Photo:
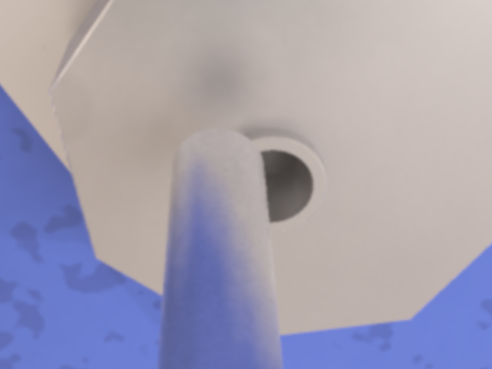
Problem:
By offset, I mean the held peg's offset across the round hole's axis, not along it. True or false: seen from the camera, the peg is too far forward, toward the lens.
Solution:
True
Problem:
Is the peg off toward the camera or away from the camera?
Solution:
toward the camera
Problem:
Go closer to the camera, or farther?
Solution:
Farther.
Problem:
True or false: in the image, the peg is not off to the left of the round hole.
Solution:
False
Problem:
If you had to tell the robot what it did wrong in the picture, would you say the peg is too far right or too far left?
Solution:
I'd say it's too far left.
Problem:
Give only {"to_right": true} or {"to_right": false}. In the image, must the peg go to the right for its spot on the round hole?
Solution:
{"to_right": true}
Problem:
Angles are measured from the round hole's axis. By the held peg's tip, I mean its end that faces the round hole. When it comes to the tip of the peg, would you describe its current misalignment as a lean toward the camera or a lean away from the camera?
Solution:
Toward
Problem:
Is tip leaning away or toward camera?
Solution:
toward
